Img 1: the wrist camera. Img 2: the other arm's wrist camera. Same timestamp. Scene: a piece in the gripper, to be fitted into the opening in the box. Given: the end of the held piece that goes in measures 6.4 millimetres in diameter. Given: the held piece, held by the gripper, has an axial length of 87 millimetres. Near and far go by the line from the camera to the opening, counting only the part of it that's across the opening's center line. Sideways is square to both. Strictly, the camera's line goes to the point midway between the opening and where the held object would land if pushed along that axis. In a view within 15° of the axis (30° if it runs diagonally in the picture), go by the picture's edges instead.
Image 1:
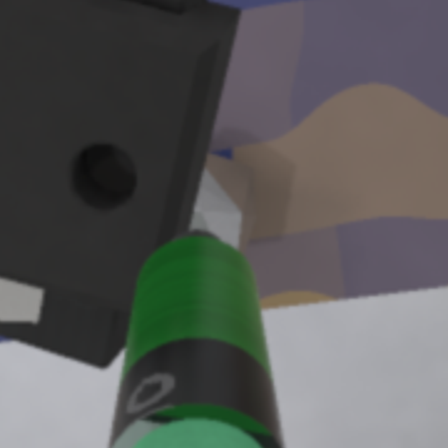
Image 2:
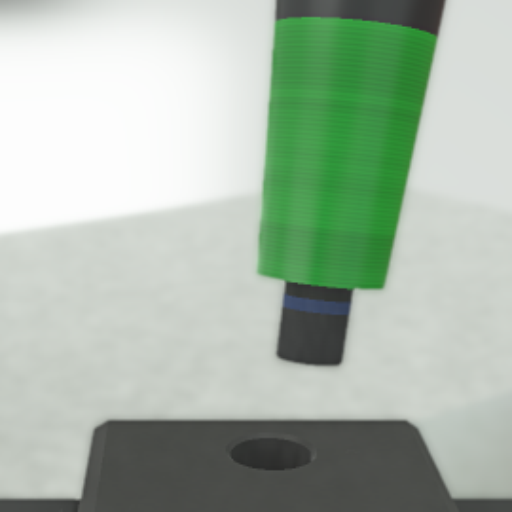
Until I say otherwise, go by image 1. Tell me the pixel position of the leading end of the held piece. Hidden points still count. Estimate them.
(196,256)
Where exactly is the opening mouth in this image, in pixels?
(103,178)
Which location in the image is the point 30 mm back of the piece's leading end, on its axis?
(196,416)
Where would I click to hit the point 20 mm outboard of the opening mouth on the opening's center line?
(58,238)
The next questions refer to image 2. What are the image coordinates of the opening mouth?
(271,450)
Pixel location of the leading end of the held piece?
(308,360)
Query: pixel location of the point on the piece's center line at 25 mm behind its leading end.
(349,76)
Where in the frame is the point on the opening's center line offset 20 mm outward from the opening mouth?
(281,215)
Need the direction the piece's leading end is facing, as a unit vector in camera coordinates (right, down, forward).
[-0.11, 0.95, 0.30]
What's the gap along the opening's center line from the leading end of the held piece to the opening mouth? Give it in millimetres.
3.9 mm
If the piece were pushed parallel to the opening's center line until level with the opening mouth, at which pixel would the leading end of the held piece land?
(306,399)
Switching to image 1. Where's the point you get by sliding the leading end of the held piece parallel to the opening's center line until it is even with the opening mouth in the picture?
(202,244)
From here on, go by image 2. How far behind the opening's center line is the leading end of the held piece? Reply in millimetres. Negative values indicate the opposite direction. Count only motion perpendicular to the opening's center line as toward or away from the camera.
12.2
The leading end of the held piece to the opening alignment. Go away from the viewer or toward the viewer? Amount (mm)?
Toward, 12.2 mm
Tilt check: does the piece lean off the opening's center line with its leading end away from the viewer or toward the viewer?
Toward
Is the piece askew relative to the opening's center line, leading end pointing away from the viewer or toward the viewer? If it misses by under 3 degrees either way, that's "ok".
Toward
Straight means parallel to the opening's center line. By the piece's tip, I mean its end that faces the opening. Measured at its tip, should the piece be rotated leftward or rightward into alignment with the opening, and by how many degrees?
Rightward, 5°
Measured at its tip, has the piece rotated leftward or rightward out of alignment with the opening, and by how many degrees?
Leftward, 5°
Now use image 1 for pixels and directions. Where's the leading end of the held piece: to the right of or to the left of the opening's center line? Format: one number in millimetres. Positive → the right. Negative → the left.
12.5
